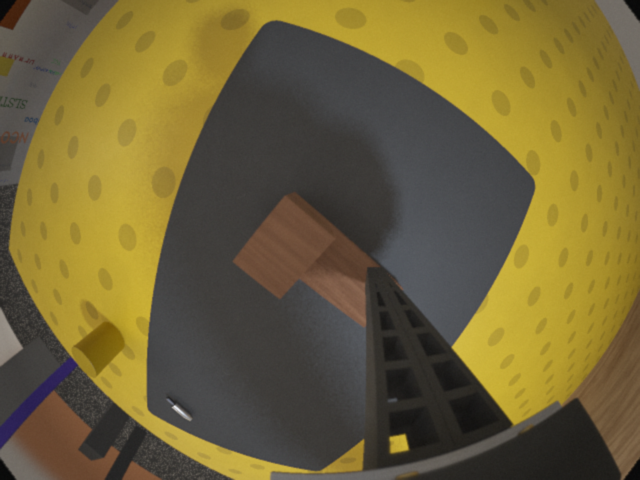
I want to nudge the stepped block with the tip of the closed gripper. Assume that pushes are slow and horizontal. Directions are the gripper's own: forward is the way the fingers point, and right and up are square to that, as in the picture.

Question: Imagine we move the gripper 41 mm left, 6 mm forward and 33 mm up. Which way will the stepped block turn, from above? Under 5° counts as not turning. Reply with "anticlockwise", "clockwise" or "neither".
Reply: anticlockwise
